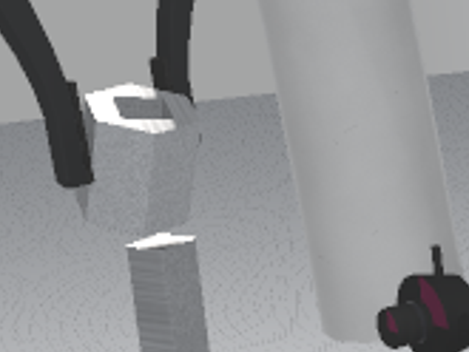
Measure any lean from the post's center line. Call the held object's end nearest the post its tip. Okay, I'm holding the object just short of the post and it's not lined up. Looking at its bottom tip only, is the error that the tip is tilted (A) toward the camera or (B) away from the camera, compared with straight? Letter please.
B

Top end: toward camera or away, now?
toward

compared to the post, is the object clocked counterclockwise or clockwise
clockwise

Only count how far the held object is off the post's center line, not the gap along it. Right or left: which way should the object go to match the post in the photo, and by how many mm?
Right, 6 mm

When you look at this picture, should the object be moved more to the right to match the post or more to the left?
right

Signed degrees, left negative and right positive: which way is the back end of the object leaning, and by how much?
+13°
